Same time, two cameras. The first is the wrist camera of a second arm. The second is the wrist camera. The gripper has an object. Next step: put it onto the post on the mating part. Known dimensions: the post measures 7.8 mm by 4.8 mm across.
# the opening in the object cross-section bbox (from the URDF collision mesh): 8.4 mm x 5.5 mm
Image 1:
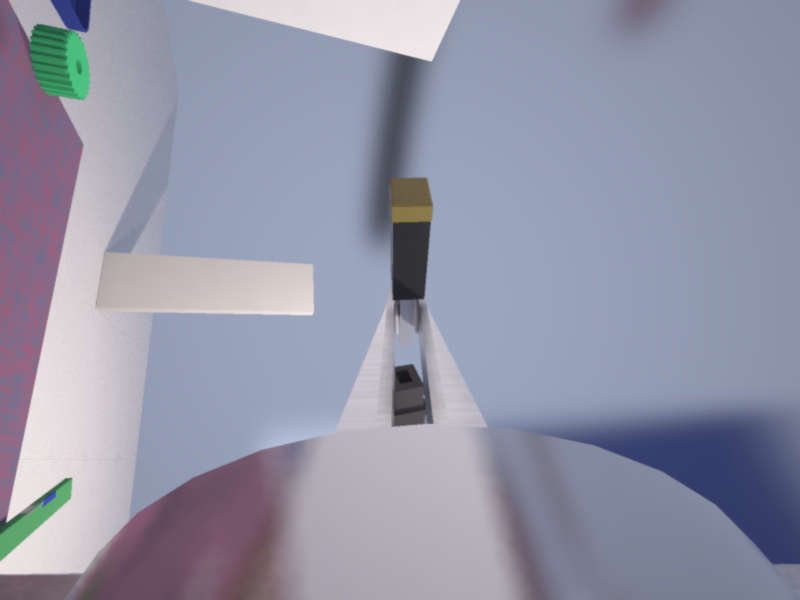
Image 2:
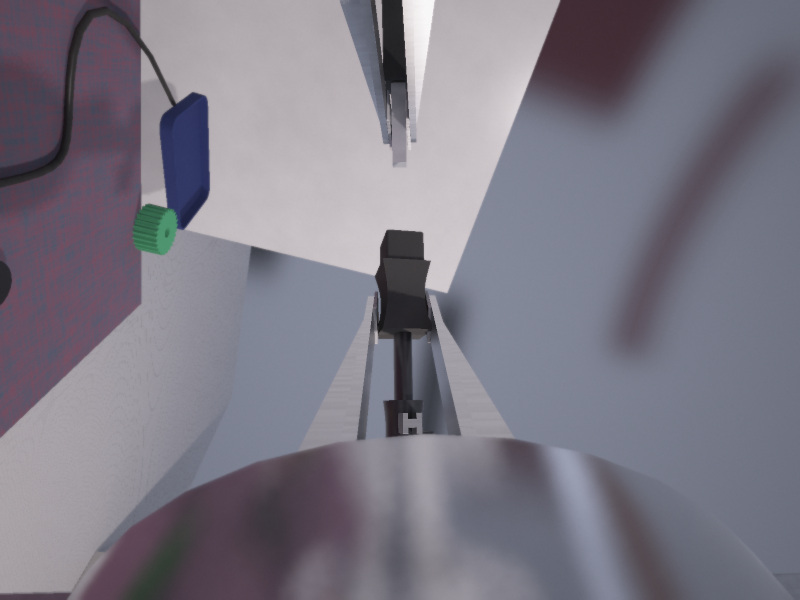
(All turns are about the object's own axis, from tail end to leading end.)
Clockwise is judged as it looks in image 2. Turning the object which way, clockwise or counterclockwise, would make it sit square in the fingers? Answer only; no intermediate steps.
Counterclockwise
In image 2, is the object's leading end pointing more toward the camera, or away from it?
Away
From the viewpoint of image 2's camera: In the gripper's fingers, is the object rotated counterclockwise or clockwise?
Clockwise
